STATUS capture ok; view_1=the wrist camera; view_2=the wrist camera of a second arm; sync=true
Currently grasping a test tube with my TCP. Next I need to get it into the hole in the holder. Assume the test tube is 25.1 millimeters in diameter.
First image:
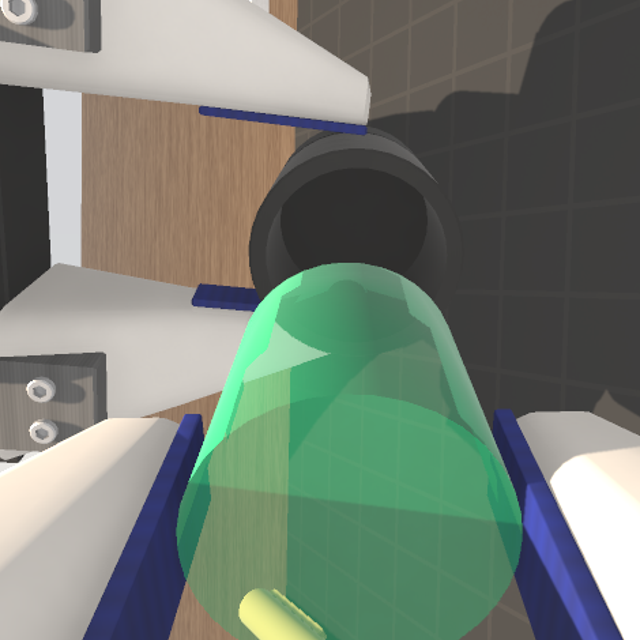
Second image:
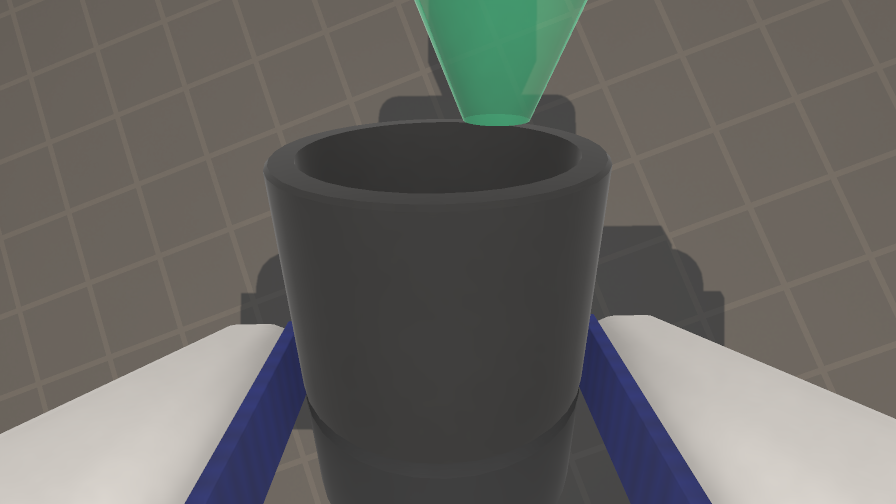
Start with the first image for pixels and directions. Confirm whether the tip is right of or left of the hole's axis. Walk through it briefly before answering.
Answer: Tip at (346, 299), hole at (356, 259)
Gap along the axis ≈ 2.8 mm
Pushed straight in, it lands at (346, 293)
Its miss has a component of 11.4 px left
Scale that way ≈ 6.53 px/mm
Offset = 11.4 / 6.53 = 1.7 mm
Answer: left

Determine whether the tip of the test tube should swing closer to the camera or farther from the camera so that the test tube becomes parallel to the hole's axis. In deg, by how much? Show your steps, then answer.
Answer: Tip at (346, 299)
50 mm back along its center line: (349, 521)
If it were straight, that would be at (349, 521)
The difference has a component of 0.0 px farther from the camera
At about 10.57 px/mm, that's 0.0 / 10.57 = 0.0 mm
Its back end leans asin(0.0 / 50) = 0° that way
Answer: 0°

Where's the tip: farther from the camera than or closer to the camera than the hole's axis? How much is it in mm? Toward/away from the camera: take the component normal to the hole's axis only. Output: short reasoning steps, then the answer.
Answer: The first image: tip at (346, 299), hole at (356, 259)
The second image: tip at (496, 119), hole at (438, 148)
Let g be the gap along the axis, d the offset away from the first image's camera, and s the offset to the right in the first image
s ≈ -1.7 mm
In the first image it looks 5.9 mm out along the axis: 0.28 g + 0.96 d + 0.03 s = 5.9
In the second image it looks 2.5 mm out along the axis: 0.97 g + 0.04 d + 0.23 s = 2.5
Solving: g = 2.8 mm, d = 5.4 mm
Answer: 5.4 mm farther
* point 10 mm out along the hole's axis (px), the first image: (358, 280)
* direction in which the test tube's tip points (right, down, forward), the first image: [-0.01, -0.37, 0.93]
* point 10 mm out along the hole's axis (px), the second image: (435, 36)
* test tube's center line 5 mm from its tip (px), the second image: (498, 62)
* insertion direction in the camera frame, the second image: [0.01, 0.90, 0.44]
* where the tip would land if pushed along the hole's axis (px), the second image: (495, 149)
